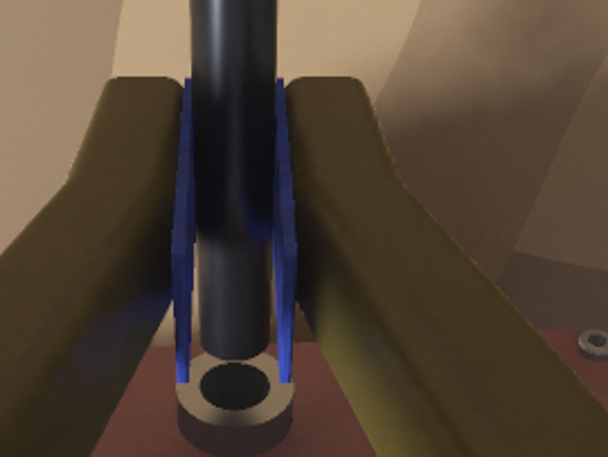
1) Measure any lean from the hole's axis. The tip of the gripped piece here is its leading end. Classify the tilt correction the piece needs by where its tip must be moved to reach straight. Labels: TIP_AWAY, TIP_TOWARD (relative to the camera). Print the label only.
TIP_TOWARD

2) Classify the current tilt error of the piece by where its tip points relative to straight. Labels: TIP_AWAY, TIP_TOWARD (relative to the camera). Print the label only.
TIP_AWAY
